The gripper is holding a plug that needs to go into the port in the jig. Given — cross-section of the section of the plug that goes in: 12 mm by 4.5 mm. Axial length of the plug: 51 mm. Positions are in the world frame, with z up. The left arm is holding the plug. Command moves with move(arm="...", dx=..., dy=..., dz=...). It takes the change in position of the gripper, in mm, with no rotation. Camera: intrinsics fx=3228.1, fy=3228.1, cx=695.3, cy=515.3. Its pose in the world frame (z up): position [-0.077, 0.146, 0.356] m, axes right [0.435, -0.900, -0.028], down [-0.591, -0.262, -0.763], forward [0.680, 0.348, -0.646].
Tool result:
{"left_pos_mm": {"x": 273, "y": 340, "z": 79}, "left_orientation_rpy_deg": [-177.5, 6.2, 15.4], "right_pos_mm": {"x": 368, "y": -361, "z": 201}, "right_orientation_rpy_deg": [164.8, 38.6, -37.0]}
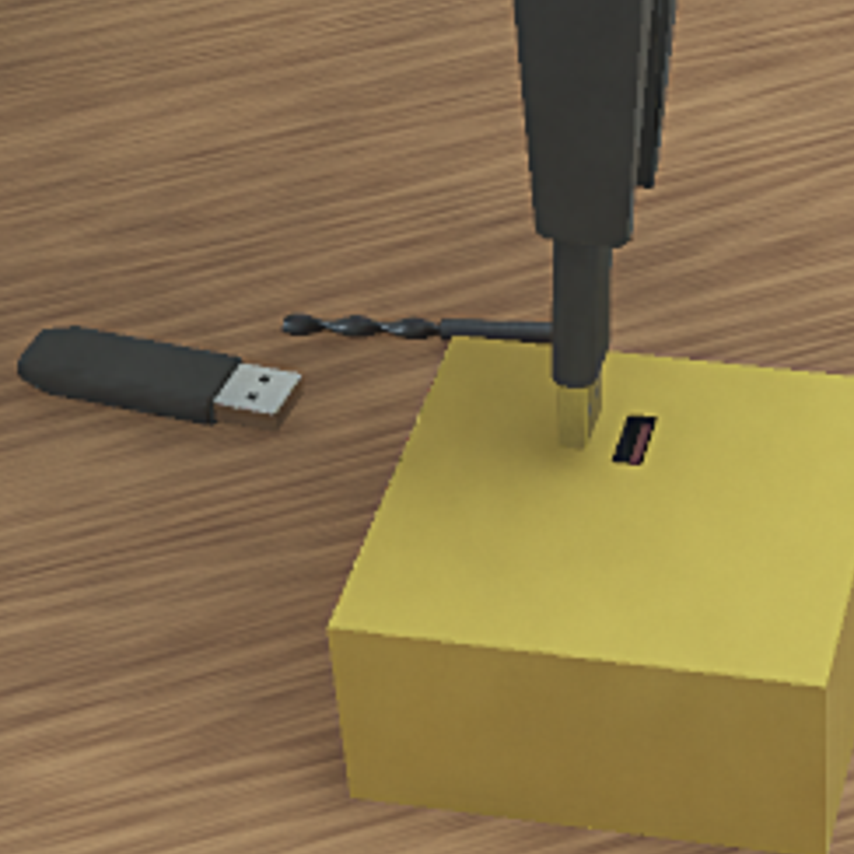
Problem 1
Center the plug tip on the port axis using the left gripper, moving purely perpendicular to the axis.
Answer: move(arm="left", dx=5, dy=-7, dz=0)
